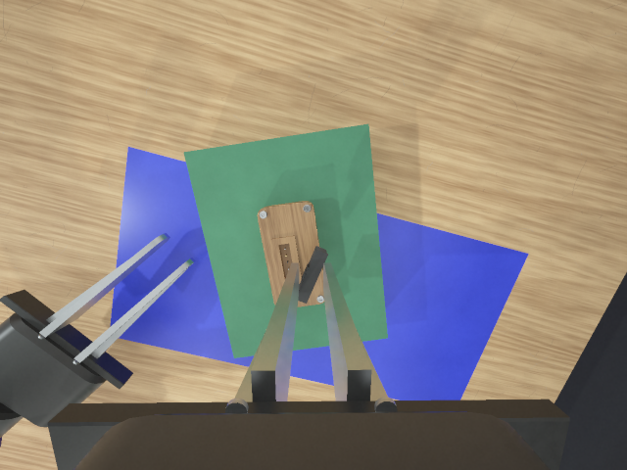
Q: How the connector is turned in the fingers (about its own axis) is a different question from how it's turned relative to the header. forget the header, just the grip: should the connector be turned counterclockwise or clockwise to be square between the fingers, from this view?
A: counterclockwise

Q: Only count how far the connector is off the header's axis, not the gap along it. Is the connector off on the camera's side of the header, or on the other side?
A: the camera's side

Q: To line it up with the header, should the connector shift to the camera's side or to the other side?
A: the other side

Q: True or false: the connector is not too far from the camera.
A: True

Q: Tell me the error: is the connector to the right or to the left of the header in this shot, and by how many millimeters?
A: To the right, 19.4 millimeters

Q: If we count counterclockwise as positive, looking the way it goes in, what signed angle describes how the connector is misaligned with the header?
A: -31°

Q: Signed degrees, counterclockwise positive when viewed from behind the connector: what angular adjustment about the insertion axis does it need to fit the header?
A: +31
